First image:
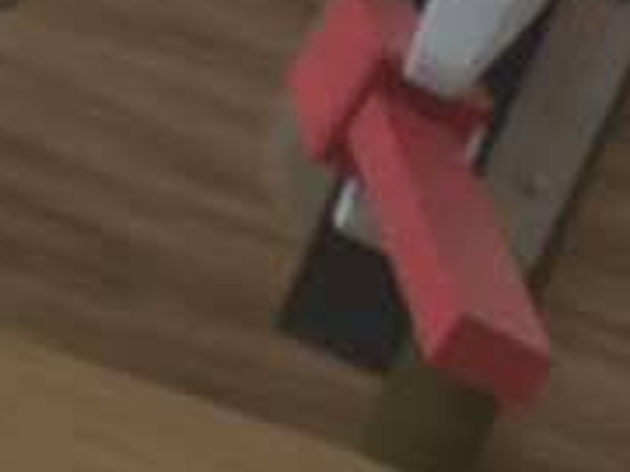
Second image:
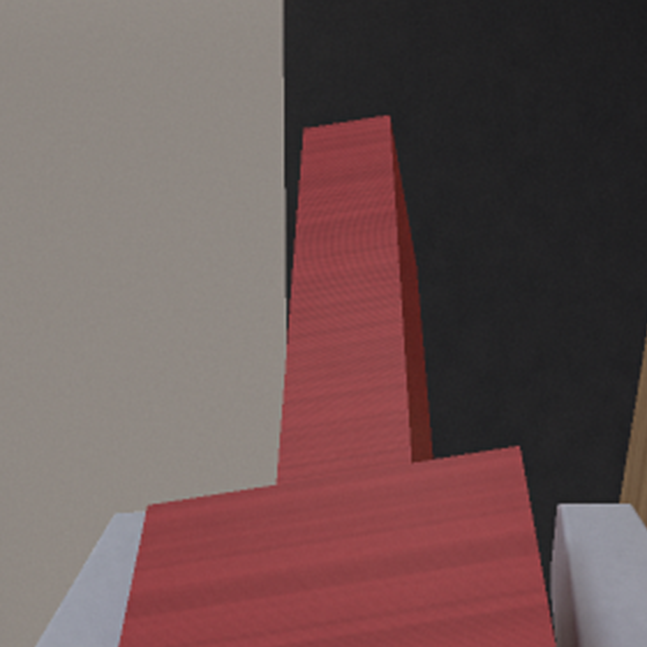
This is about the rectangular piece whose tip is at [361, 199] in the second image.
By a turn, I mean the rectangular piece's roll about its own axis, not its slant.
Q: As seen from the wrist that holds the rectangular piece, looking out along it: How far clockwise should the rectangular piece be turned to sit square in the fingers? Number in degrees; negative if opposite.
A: 9
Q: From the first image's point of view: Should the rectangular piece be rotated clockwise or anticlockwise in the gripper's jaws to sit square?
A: anticlockwise
